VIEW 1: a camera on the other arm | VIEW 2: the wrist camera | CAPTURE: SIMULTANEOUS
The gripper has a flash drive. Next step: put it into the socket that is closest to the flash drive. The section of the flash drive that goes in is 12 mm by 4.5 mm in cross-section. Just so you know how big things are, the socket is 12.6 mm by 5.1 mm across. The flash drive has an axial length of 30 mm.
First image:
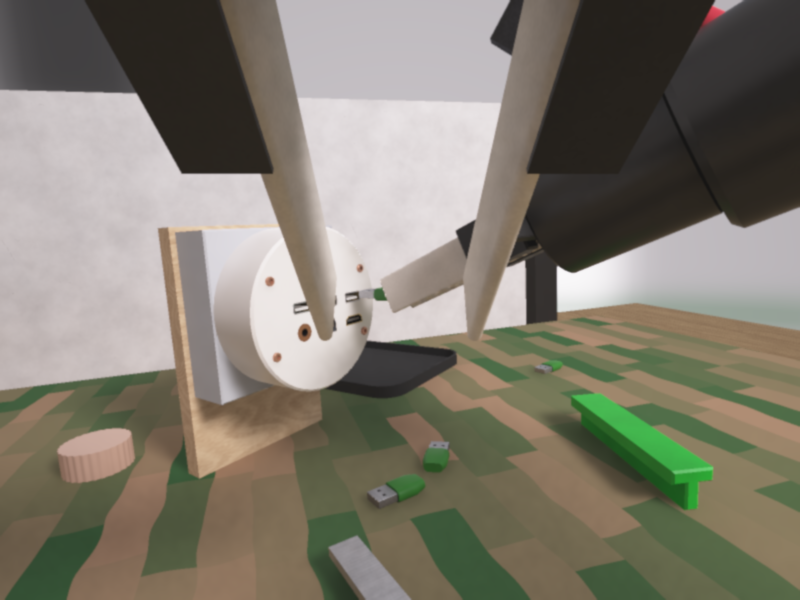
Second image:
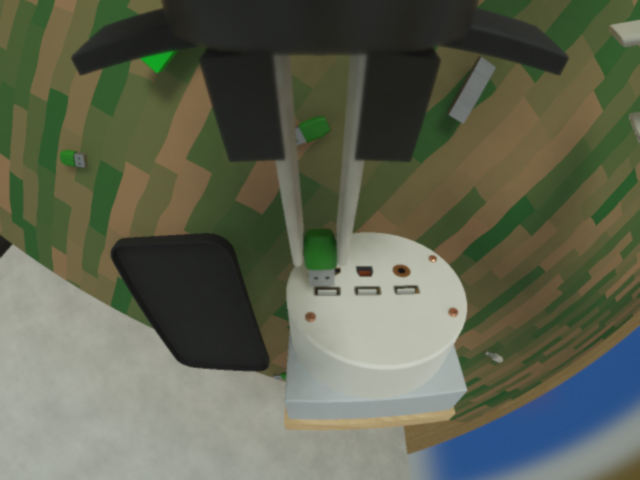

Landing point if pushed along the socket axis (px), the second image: [322, 294]
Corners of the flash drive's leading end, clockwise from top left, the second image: [310, 280], [334, 279], [334, 285], [309, 286]
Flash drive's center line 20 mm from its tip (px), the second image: [320, 251]
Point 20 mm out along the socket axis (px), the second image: [327, 262]
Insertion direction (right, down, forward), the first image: [-0.80, -0.04, 0.60]
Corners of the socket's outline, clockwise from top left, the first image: [345, 294], [358, 291], [359, 299], [345, 302]
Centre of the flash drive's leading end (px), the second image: [322, 283]
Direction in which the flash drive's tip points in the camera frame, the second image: [0.05, 0.79, 0.61]
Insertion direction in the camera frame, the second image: [0.00, 0.79, 0.61]
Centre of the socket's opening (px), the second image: [327, 291]
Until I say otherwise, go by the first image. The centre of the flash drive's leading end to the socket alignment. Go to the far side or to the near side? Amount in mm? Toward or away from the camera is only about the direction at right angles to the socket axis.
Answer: 2 mm to the near side
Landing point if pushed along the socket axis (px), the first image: [354, 292]
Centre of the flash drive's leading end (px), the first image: [364, 293]
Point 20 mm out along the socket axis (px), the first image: [376, 298]
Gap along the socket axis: 8 mm
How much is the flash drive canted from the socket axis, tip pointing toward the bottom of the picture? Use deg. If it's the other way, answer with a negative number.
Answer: 1
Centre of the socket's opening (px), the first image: [352, 296]
